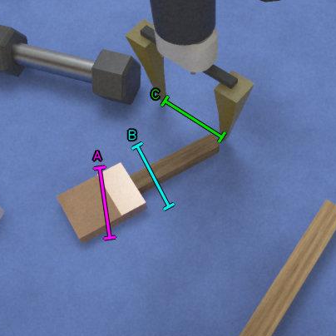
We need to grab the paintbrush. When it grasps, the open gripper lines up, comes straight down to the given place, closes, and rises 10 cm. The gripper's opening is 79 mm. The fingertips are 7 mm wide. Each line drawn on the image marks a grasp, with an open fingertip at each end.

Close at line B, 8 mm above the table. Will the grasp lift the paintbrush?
Yes
